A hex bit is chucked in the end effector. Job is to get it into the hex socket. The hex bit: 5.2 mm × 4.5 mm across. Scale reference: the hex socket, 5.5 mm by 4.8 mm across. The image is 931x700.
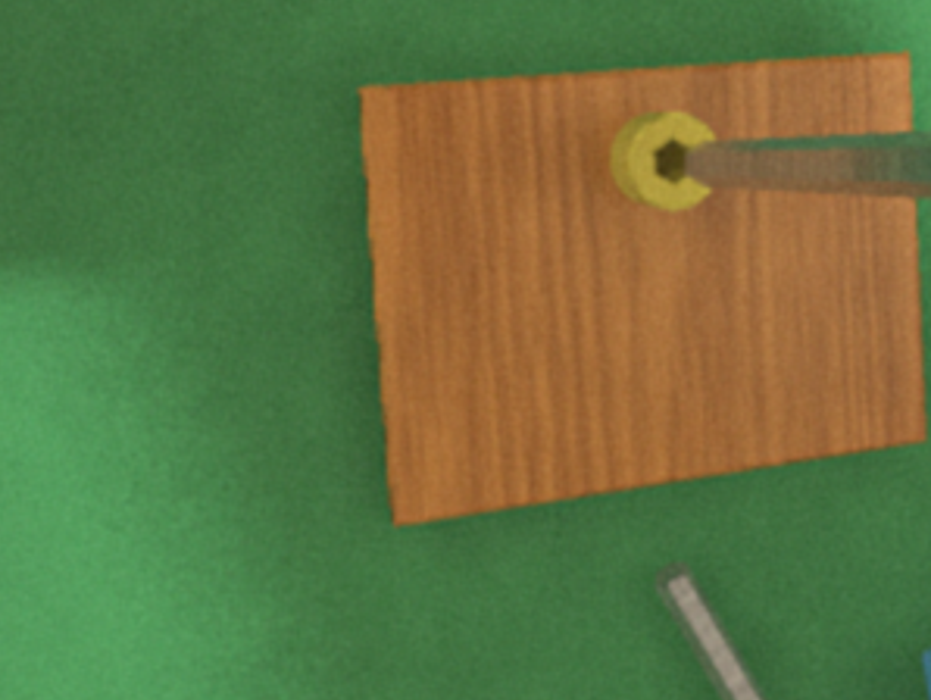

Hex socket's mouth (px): (676, 161)
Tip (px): (703, 164)
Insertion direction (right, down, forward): [-0.26, -0.05, 0.97]
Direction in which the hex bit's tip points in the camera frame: [-0.25, 0.00, 0.97]
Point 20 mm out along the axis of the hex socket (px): (748, 171)
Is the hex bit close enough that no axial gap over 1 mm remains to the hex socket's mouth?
No
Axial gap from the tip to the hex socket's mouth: 8 mm
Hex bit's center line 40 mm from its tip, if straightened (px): (902, 188)
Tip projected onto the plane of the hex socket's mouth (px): (676, 160)
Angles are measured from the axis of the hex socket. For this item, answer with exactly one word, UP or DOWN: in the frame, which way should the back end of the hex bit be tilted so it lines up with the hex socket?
DOWN
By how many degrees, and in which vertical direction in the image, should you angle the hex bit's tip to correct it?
3° up
